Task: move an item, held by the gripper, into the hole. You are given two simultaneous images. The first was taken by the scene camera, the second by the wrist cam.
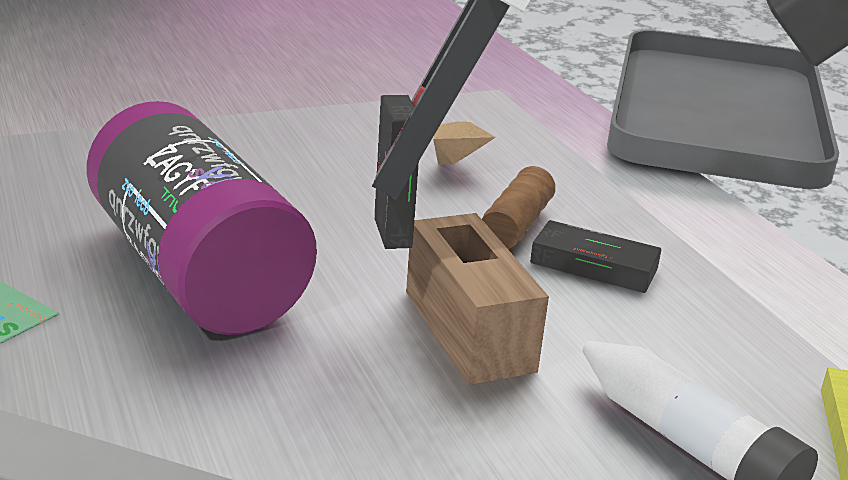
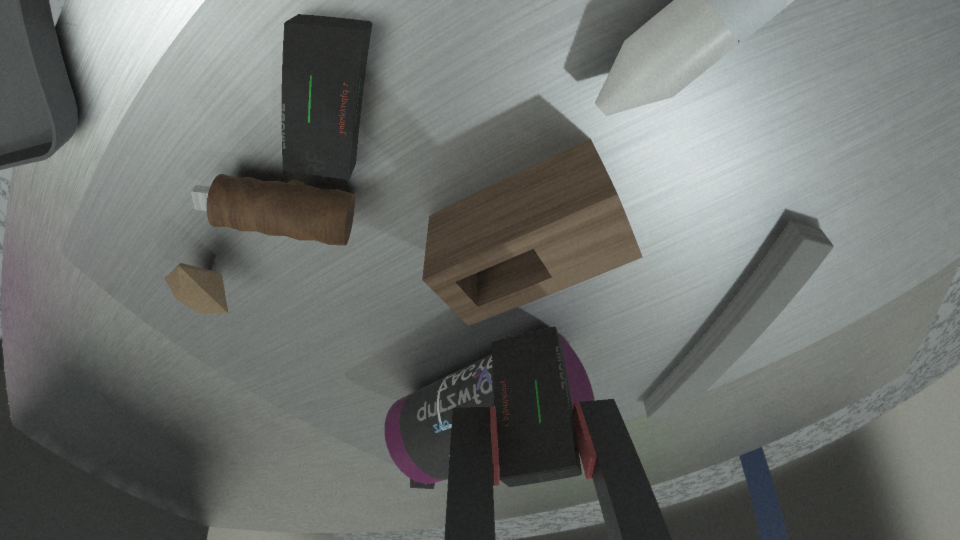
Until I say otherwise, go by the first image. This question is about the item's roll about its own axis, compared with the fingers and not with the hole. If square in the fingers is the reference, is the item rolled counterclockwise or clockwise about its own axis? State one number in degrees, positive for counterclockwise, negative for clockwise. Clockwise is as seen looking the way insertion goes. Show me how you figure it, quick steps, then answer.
Across its tip, its midline runs from (380, 234) to (404, 233)
Square in the fingers, that would run from (380, 232) to (405, 235)
So it's rolled about 20° counterclockwise
Answer: 20
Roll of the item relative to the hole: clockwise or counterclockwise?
Clockwise
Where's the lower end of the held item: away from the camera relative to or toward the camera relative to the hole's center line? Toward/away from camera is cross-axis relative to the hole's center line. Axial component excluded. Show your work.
The first image: tip at (392, 233), hole at (466, 243)
The second image: tip at (526, 340), hole at (503, 279)
Let g be the gap along the axis, d the offset away from the first image's camera, and s the offset to the right in the first image
s ≈ -31.0 mm
In the first image it looks 0.7 mm out along the axis: 0.88 g + 0.48 d + 0.02 s = 0.7
In the second image it looks 7.1 mm across the axis (right is positive): -1.0 d - 0.02 s = 7.1
Solving: g = 5.0 mm, d = -6.5 mm
Answer: Toward
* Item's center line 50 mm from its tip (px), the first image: (399, 121)
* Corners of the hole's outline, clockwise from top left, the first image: (436, 228), (469, 224), (498, 258), (463, 263)
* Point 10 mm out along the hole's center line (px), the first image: (468, 222)
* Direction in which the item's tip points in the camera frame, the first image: [-0.06, 0.87, 0.48]
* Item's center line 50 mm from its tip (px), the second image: (539, 460)
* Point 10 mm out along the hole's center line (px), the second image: (505, 301)
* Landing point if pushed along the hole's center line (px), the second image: (525, 330)
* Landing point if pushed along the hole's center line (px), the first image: (392, 244)
